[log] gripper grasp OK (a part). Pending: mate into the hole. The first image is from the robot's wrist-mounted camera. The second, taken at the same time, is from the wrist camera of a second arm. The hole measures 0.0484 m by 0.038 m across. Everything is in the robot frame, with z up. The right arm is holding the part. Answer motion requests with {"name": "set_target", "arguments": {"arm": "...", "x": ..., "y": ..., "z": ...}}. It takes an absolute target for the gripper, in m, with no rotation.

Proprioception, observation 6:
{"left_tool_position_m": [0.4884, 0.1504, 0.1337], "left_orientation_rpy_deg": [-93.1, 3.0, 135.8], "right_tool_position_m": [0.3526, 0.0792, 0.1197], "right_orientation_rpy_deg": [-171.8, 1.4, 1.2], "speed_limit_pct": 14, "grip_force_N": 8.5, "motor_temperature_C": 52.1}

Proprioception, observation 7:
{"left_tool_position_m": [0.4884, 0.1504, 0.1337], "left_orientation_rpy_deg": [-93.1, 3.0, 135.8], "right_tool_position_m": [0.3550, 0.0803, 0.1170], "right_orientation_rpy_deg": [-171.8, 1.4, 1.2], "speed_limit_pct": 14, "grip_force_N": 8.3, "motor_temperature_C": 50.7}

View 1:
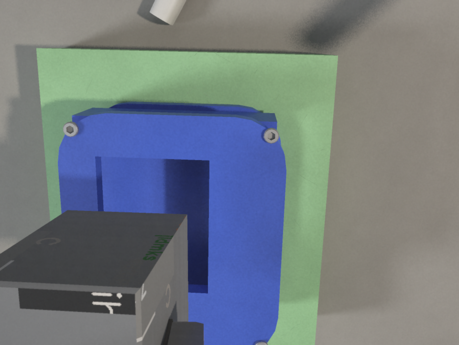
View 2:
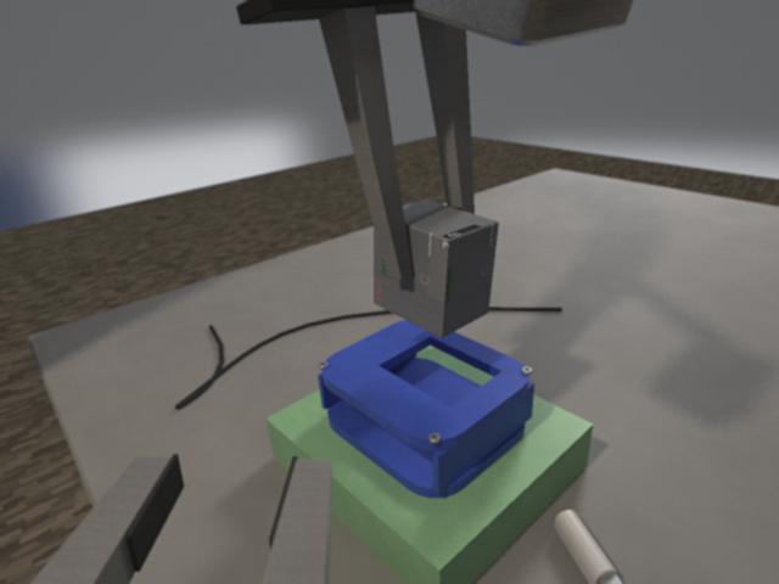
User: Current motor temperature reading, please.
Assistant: 50.7 C

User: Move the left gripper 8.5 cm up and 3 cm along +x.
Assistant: {"name": "set_target", "arguments": {"arm": "left", "x": 0.5184, "y": 0.1504, "z": 0.2187}}
